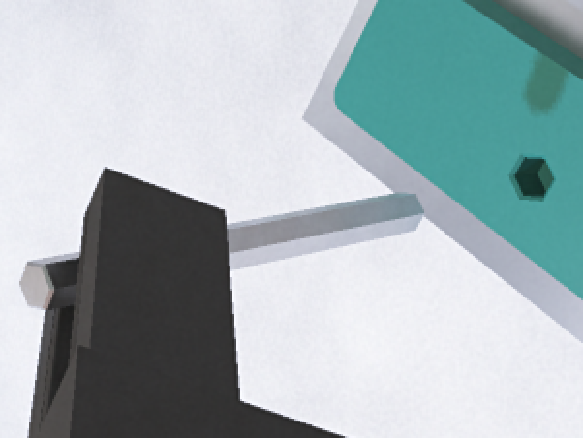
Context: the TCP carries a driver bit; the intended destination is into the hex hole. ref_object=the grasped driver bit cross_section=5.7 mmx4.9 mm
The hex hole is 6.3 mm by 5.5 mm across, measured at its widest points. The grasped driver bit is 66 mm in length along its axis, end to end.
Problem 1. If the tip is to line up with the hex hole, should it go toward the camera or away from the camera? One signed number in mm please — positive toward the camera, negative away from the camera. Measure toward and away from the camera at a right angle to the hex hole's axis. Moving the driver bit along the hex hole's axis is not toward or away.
5

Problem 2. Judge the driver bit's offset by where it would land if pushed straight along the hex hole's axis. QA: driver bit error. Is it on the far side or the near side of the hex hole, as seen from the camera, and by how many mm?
Far side, 5 mm

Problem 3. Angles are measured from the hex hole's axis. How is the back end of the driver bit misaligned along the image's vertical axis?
Tilted down

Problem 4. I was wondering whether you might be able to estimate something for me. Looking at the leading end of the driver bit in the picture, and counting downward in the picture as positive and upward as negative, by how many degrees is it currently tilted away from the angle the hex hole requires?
-3°

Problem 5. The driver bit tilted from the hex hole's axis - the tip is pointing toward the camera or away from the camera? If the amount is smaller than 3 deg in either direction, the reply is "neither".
neither

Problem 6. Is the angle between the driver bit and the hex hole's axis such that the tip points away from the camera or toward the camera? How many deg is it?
0 deg
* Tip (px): (408, 211)
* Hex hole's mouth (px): (531, 177)
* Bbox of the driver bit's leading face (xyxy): [391, 192, 425, 230]
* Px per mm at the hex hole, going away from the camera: 6.3
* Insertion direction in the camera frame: [0.75, -0.06, 0.66]

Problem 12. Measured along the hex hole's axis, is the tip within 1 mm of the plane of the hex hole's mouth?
No
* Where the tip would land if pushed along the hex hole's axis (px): (505, 200)
